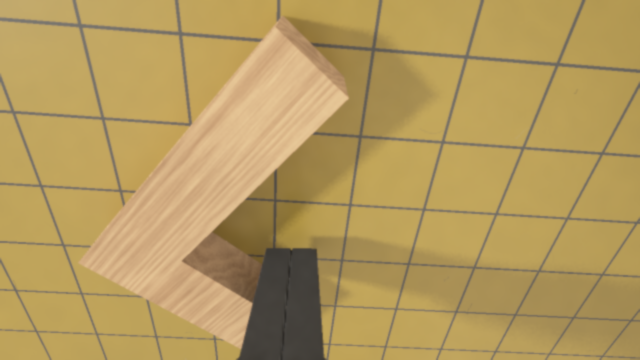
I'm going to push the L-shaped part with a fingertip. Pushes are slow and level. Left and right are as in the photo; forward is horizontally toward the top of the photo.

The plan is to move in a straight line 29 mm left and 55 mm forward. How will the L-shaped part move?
It slides, and turns counterclockwise by about 25° (seen from above).
